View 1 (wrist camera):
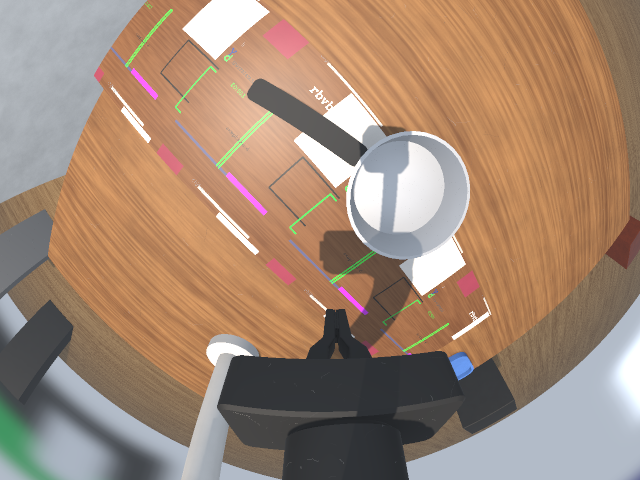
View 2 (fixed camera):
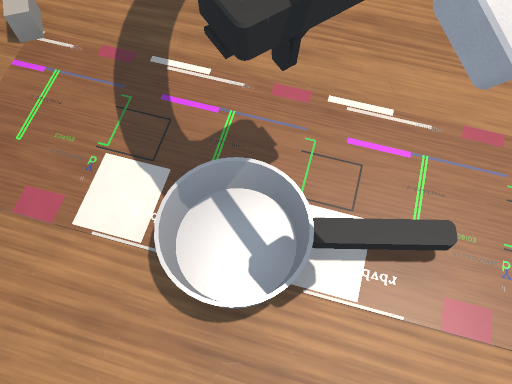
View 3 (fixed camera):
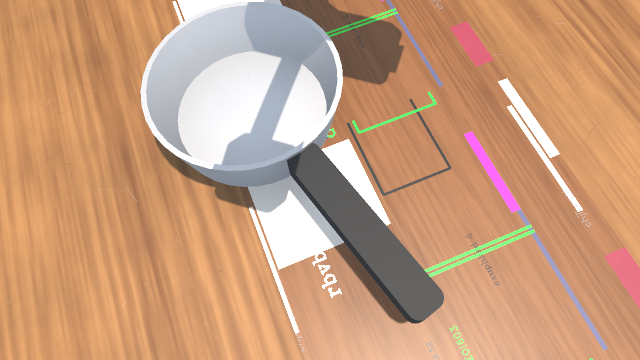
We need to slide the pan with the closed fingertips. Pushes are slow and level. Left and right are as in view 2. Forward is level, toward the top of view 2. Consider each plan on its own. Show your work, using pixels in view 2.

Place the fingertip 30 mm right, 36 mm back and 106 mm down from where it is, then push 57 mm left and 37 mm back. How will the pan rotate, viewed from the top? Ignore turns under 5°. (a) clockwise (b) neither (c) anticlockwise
Center of mass: (246, 238)
Path: (313, 176) to (248, 216)
Looking along the push, its line passes 9 mm right of the center of mass.
Pushing on the right turns it counterclockwise.
Answer: c

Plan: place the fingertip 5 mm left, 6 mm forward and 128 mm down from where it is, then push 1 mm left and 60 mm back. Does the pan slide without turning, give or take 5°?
Center of mass: (246, 238)
Path: (271, 147) to (271, 205)
Looking along the push, its line passes 21 mm left of the center of mass.
Pushing on the left turns it clockwise.
Answer: No.

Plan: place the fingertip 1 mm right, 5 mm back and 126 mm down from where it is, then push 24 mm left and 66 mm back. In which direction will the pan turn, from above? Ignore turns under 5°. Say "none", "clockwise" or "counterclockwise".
Center of mass: (246, 238)
Path: (278, 156) to (252, 222)
The line of the push goes through the center of mass.
That leaves almost no lever to turn it.
Answer: none

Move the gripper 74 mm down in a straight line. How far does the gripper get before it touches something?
Path of the gripper's tip: (284, 61) to (279, 120)
Height above the table: 142 mm to 68 mm
Nothing is in the way.
Answer: All the way
